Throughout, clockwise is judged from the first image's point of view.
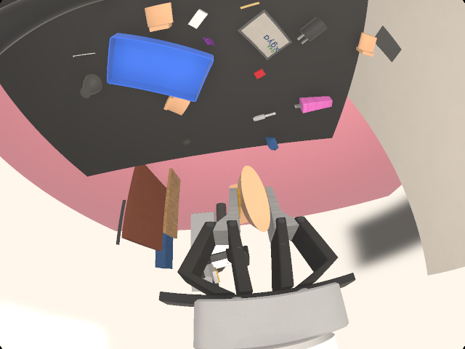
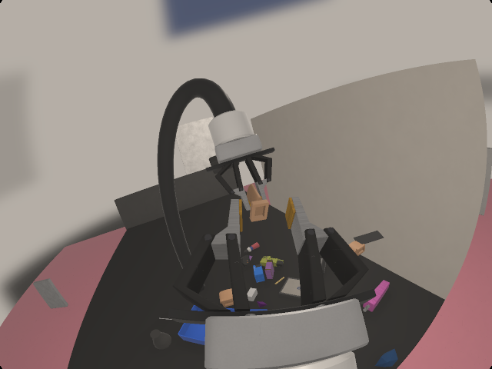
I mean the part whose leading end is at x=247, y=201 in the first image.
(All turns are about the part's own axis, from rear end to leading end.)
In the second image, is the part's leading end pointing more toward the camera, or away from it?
toward
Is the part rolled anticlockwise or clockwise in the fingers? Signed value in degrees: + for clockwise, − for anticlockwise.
-13
